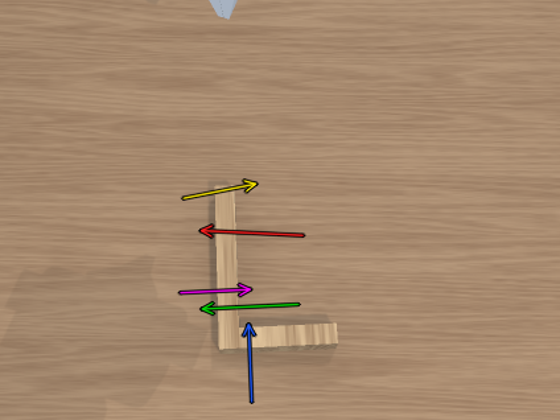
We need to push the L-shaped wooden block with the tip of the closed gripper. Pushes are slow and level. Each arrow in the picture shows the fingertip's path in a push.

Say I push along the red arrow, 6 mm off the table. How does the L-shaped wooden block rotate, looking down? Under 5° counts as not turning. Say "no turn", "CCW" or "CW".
CCW
